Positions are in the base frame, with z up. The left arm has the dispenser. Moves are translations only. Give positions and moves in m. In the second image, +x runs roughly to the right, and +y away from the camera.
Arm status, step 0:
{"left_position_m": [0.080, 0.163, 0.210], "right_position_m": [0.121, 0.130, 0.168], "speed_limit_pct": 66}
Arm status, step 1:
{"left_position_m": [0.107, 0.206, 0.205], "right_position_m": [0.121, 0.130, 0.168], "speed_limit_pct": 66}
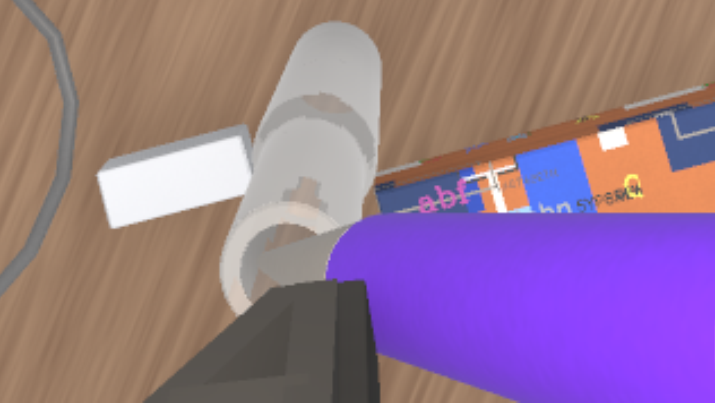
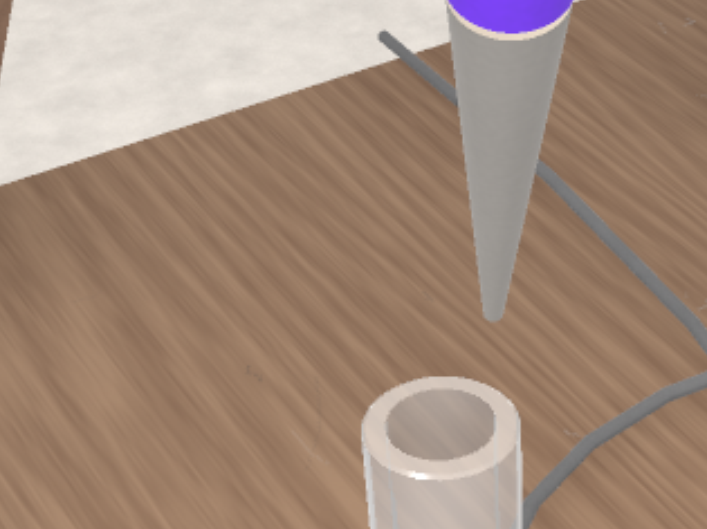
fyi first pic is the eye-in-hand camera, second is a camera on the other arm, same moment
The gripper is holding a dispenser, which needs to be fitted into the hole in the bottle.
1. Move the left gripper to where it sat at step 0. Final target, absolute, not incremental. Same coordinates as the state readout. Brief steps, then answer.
Now at [0.107, 0.206, 0.205]
Move by [-0.027, -0.043, 0.005]
x: 0.107 - 0.027 = 0.080
y: 0.206 - 0.043 = 0.163
z: 0.205 + 0.005 = 0.210
Answer: [0.080, 0.163, 0.210]
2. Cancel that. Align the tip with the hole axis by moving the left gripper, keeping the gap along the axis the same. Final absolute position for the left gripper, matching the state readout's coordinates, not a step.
[0.101, 0.208, 0.205]
